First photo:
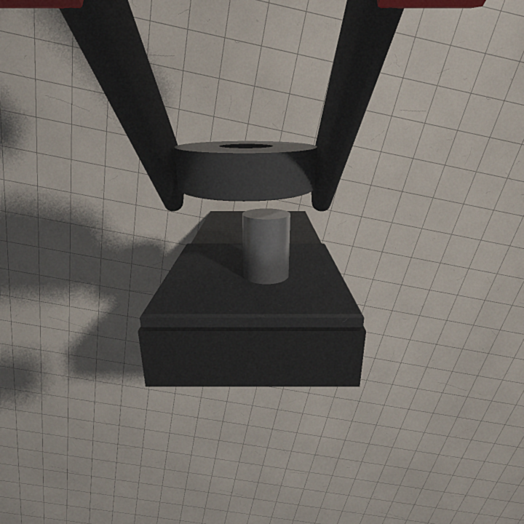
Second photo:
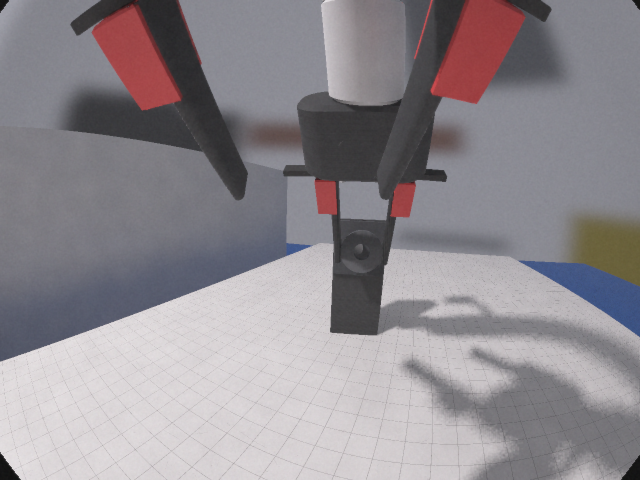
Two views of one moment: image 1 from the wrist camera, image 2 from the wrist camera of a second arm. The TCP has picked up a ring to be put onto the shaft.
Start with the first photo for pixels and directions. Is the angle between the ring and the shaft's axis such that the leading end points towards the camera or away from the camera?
away
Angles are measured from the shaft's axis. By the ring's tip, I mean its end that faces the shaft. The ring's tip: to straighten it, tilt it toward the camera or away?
Toward, by 2°.
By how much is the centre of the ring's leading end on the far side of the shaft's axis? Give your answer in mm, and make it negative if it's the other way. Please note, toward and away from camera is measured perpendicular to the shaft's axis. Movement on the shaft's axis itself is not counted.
0
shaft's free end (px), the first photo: [266, 213]
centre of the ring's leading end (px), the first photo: [246, 186]
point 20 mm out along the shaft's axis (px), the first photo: [266, 152]
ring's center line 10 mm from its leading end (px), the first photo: [246, 155]
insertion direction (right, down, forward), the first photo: [0.00, 0.94, 0.35]
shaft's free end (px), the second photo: [355, 248]
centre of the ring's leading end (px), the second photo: [361, 250]
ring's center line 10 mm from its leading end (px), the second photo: [361, 251]
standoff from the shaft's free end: 9 mm
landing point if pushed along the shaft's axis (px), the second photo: [361, 248]
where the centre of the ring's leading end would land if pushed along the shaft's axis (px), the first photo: [247, 213]
